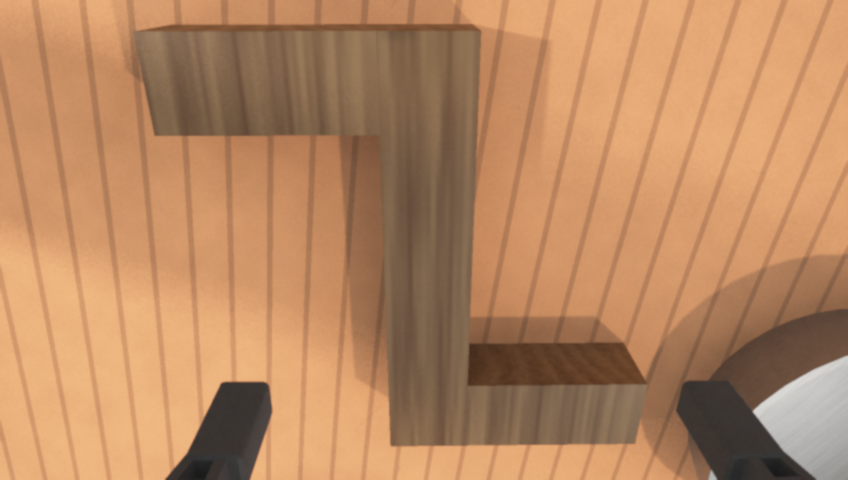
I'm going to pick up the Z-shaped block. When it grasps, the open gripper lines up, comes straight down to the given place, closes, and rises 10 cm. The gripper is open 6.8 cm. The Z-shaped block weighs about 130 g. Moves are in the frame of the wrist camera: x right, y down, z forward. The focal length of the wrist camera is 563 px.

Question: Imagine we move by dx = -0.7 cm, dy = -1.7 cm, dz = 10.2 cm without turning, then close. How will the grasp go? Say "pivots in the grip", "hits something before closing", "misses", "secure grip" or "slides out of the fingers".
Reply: secure grip

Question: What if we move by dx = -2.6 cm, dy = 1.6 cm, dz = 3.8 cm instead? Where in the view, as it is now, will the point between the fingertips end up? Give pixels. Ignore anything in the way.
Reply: [347, 420]

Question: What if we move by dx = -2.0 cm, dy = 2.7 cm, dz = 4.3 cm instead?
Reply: [378, 457]

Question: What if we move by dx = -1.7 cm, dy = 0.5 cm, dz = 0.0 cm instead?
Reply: [375, 428]

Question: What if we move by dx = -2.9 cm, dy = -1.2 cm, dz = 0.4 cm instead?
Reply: [306, 323]

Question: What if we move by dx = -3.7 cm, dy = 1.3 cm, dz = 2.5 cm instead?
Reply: [290, 425]

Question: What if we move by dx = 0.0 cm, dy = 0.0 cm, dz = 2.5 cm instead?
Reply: [464, 363]

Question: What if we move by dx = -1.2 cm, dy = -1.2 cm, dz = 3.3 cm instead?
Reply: [409, 303]
